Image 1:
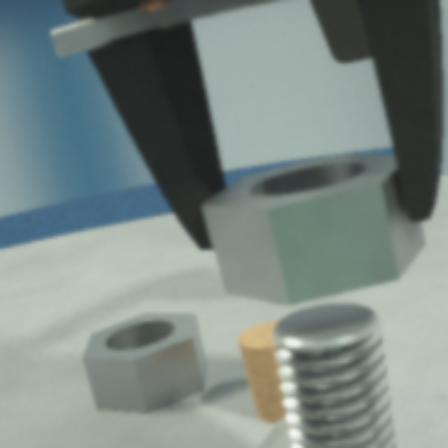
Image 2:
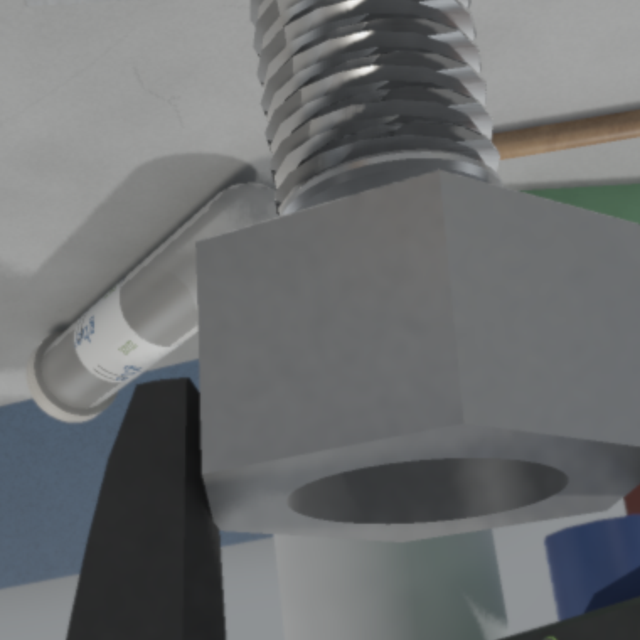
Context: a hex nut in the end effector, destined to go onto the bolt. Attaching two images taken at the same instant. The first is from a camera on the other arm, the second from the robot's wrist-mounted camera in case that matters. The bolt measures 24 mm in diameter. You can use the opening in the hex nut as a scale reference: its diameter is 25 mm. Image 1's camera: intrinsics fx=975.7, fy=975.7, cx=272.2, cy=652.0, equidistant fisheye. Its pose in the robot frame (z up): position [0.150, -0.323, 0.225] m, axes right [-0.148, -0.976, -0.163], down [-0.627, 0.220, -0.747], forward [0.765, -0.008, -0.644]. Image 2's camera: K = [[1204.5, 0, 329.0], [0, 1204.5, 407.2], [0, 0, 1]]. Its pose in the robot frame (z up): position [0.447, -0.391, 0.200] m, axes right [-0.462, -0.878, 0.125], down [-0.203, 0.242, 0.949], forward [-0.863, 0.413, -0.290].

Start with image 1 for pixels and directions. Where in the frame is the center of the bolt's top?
(325, 321)
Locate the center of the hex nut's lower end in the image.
(326, 268)
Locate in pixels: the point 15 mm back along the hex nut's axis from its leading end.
(312, 202)
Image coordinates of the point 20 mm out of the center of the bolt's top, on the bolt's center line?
(311, 232)
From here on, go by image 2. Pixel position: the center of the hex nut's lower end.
(408, 282)
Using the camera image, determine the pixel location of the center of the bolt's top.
(393, 220)
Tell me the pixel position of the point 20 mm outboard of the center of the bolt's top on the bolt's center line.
(422, 407)
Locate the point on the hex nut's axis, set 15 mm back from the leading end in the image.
(421, 436)
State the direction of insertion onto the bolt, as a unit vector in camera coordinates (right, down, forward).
[-0.13, -0.95, 0.29]
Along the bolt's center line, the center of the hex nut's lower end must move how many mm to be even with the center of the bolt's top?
10 mm
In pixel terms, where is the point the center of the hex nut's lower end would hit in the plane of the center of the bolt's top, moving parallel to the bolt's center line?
(394, 190)
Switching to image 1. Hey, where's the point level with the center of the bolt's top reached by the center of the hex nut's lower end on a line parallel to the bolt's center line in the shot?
(333, 309)
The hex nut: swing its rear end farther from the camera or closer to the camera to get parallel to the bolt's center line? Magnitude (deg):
1° closer
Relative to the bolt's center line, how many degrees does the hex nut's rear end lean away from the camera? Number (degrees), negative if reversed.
+1
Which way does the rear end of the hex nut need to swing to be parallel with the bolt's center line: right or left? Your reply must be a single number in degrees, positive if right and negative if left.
+4
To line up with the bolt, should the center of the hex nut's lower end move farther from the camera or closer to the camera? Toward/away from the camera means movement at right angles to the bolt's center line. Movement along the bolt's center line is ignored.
closer
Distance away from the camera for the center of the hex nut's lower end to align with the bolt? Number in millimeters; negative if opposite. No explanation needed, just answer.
-6
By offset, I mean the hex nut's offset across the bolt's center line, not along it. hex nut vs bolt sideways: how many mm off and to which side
2 mm, right
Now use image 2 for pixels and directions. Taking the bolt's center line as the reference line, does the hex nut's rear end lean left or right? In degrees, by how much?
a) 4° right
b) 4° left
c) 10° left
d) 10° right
b
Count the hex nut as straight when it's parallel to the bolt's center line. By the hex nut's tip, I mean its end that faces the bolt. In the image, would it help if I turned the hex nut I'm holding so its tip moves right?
No
